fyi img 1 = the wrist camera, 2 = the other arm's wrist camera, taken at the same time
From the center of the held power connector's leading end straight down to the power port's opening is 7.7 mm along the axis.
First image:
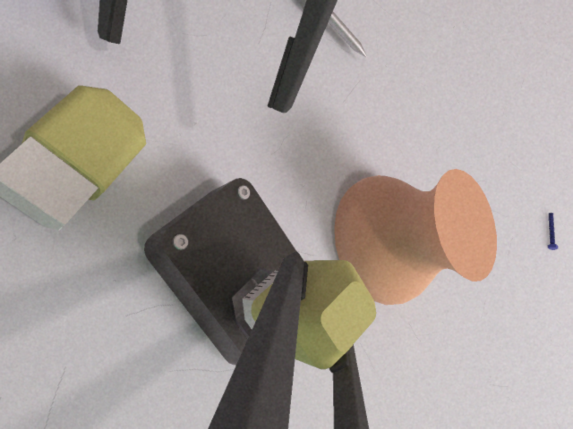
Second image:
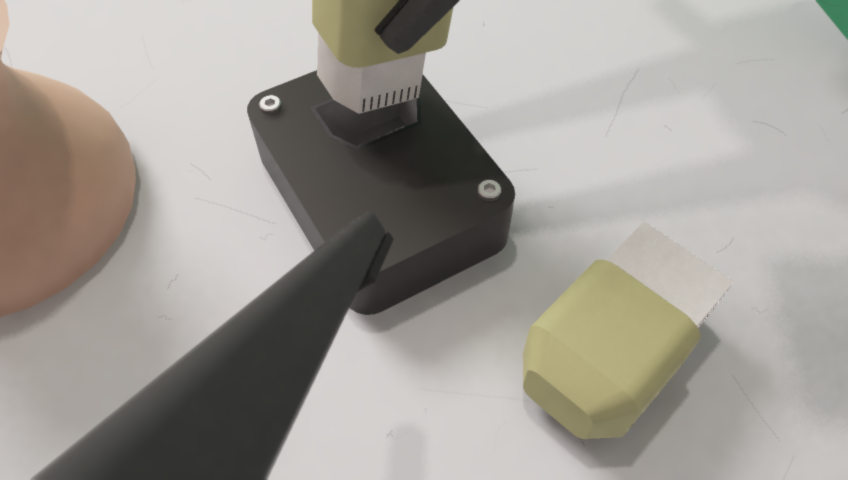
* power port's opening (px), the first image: (259, 300)
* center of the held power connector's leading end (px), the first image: (270, 301)
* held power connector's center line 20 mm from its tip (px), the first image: (304, 307)
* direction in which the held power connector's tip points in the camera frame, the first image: [-0.50, 0.10, 0.86]
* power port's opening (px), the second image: (372, 112)
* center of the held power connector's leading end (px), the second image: (374, 85)
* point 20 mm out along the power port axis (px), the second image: (366, 42)
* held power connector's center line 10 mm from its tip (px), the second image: (378, 47)
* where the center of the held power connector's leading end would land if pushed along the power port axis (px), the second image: (376, 110)
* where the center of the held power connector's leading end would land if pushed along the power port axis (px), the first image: (257, 302)
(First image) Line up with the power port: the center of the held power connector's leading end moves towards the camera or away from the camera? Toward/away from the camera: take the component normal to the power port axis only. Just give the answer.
away
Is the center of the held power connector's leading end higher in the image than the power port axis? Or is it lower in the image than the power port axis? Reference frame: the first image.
lower
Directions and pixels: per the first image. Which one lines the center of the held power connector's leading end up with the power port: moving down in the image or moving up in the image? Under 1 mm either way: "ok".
ok
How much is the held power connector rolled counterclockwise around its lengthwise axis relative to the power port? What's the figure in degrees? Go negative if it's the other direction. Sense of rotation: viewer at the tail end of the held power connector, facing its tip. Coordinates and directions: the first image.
-2
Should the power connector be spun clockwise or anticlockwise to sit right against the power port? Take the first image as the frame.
anticlockwise
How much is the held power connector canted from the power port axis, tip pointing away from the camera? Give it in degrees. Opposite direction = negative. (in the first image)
7
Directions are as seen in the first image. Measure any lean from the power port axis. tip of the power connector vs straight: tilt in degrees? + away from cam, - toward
+7°
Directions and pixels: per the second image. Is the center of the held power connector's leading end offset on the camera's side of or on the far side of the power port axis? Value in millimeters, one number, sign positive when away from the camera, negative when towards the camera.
0
